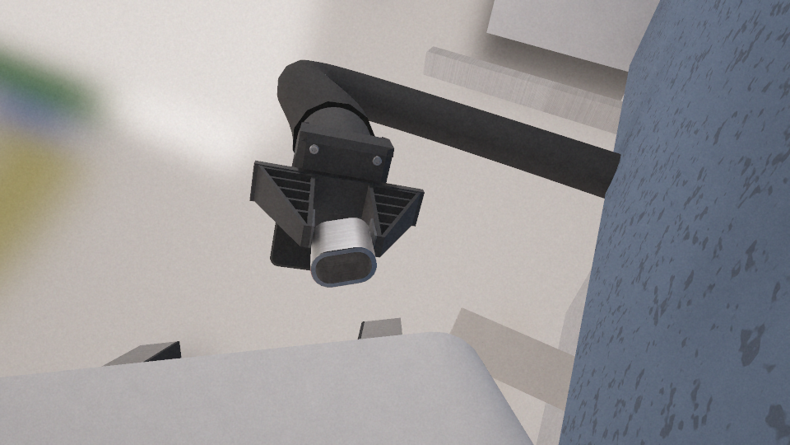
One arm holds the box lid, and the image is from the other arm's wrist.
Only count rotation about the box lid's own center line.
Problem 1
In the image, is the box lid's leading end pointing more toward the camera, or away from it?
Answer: toward
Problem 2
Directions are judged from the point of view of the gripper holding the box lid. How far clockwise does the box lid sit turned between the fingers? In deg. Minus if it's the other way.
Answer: +19
